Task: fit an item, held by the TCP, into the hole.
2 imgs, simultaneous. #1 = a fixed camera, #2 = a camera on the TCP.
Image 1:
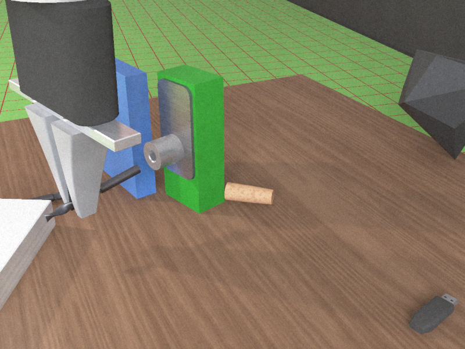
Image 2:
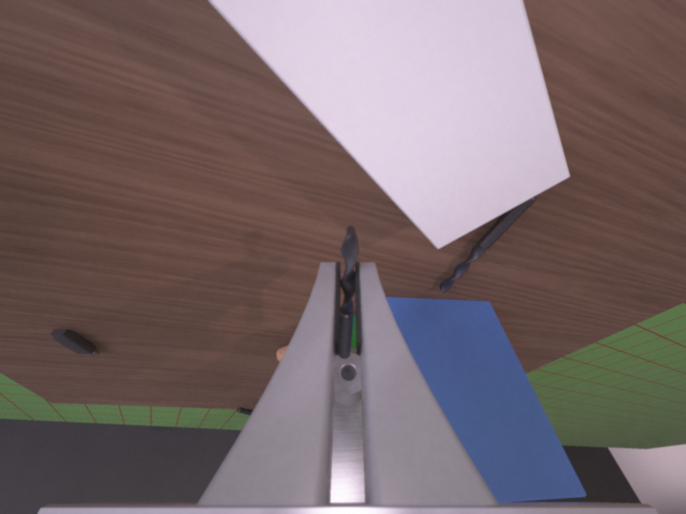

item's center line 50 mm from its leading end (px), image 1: [68, 206]
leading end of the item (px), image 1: [138, 168]

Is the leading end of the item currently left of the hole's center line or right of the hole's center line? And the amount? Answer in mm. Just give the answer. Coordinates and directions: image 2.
left, 2.3 mm

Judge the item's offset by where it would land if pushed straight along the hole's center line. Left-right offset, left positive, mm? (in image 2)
2.3 mm

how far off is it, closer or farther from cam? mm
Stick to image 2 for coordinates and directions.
farther, 3.6 mm
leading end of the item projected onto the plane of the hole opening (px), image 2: [344, 364]
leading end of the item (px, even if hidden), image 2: [344, 353]
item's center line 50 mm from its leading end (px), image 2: [348, 267]
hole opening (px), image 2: [348, 372]
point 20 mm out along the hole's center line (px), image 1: [125, 165]
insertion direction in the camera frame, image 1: [0.73, -0.32, 0.61]
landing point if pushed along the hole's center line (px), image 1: [154, 162]
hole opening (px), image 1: [152, 156]

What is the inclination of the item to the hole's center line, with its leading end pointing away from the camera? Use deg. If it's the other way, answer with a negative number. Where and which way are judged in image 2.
-9

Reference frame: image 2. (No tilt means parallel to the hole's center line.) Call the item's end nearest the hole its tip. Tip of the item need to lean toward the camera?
No
